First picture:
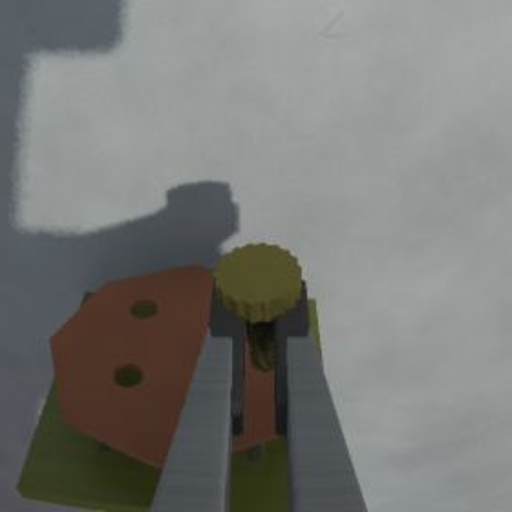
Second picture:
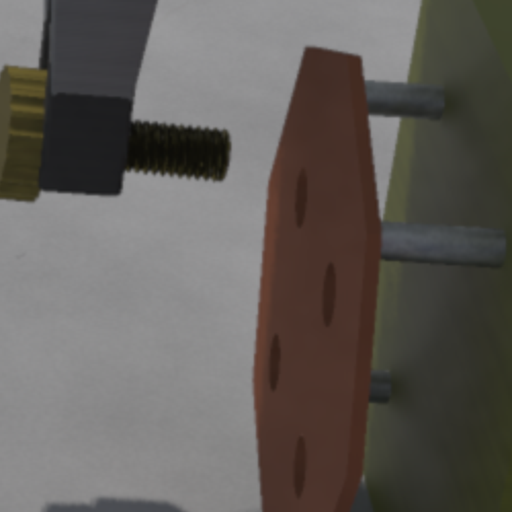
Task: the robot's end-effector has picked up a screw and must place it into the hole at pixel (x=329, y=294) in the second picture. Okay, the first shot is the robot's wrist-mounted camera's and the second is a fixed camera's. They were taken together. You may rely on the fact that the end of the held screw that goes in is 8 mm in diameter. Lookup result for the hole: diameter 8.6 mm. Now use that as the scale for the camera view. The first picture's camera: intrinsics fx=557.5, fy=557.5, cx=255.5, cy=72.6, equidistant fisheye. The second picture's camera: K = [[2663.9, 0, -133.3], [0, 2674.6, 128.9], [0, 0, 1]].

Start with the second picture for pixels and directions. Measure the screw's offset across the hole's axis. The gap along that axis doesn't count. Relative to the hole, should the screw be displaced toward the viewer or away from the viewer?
Toward the viewer
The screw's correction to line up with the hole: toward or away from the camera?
Toward
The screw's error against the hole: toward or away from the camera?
Away
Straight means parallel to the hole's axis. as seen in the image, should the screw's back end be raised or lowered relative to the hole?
it should be lowered.
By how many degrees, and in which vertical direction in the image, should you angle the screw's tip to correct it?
2° up
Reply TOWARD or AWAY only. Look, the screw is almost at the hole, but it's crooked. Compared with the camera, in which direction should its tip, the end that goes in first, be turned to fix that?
TOWARD
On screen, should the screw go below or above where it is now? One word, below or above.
below
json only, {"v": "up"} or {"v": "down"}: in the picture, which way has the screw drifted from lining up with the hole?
{"v": "up"}
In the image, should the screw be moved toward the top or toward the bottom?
Bottom
